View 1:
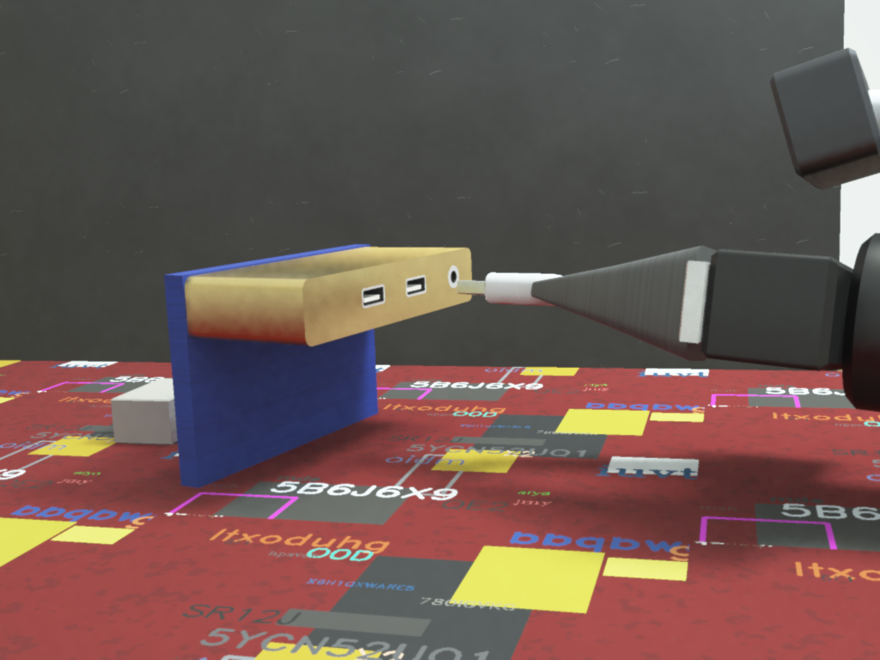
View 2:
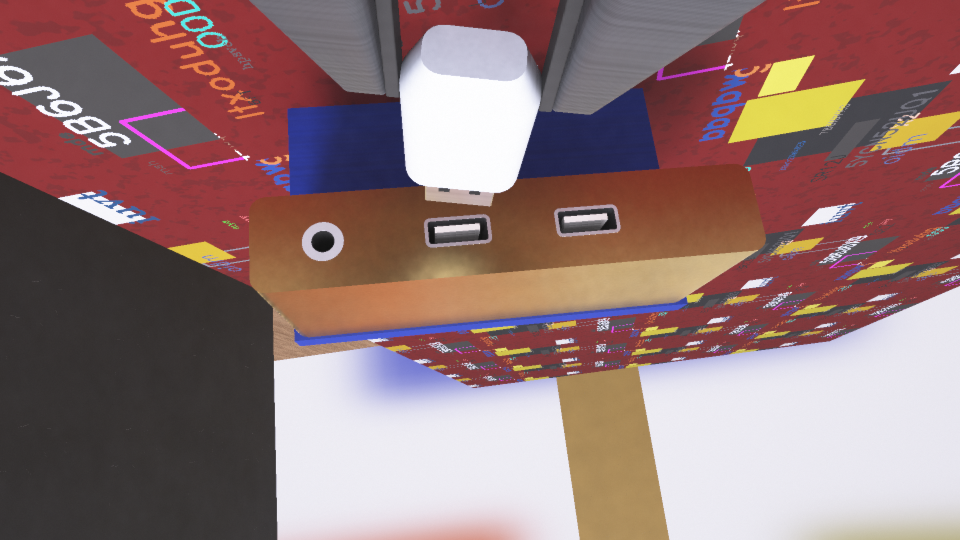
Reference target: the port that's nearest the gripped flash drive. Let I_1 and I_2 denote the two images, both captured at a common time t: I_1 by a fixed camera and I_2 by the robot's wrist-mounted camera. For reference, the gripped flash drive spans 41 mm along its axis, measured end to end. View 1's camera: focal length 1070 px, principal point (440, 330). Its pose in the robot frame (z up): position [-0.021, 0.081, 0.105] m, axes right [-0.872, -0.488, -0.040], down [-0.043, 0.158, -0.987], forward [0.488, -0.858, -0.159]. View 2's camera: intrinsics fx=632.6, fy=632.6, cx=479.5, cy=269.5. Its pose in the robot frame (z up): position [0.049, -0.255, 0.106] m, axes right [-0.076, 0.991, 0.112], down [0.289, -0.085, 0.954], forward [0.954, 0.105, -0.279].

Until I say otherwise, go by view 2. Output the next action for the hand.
Turn the gripped flash drive 10 degrees counterclockwise, as seen from its tail end. Shift the gripped flash drive 0.7 mm right. Then slide it straight in.
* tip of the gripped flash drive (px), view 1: (464, 287)
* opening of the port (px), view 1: (416, 285)
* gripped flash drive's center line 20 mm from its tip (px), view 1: (516, 289)
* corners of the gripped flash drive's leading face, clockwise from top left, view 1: (457, 280), (473, 282), (472, 295), (456, 293)
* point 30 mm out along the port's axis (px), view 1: (491, 287)
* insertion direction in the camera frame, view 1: [-0.87, -0.04, 0.49]
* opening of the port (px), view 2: (458, 230)
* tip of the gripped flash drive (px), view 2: (459, 192)
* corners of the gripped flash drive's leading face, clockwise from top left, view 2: (427, 177), (492, 184), (491, 207), (424, 200)
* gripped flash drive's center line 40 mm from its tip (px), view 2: (473, 58)
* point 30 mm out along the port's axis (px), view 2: (465, 167)
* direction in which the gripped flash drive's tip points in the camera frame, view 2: [-0.08, 0.29, 0.95]
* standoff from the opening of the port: 19.4 mm
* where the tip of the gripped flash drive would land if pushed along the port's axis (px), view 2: (454, 229)
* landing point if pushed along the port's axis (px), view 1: (417, 286)
